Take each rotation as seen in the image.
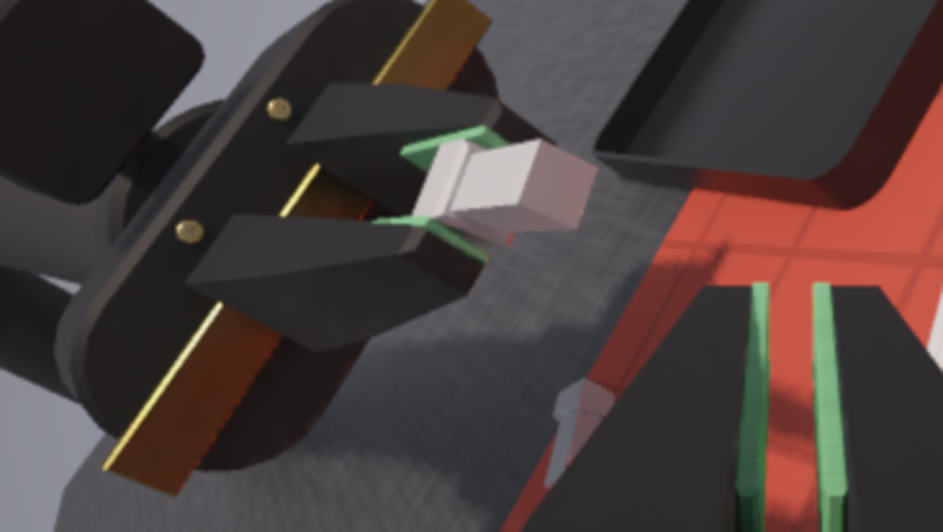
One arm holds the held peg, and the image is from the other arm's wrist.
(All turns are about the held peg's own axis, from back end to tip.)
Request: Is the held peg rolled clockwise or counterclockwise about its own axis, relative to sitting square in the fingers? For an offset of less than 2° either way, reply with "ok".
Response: Counterclockwise

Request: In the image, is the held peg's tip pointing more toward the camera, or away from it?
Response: Toward

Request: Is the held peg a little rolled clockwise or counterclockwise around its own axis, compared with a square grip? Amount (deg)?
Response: Counterclockwise, 11°
